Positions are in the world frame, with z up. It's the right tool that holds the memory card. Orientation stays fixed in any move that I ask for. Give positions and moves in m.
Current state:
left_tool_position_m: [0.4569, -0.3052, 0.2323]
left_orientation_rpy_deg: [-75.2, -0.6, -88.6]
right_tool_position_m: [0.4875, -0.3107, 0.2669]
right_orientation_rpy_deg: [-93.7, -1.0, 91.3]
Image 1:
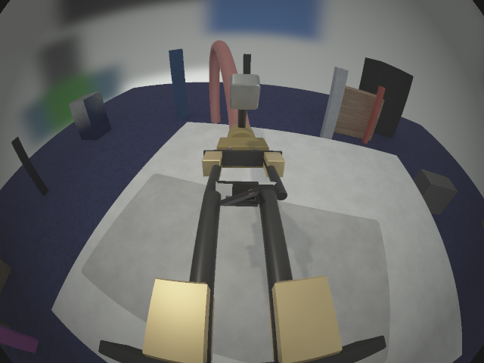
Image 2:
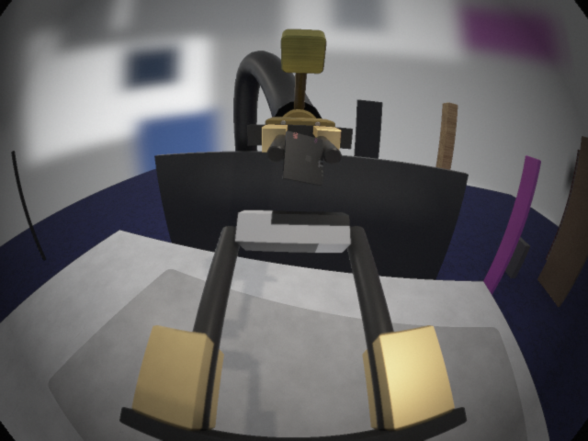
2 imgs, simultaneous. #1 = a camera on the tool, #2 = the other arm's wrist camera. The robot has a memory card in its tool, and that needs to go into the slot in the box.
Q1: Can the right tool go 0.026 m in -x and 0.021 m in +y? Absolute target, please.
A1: [0.4615, -0.2897, 0.2669]
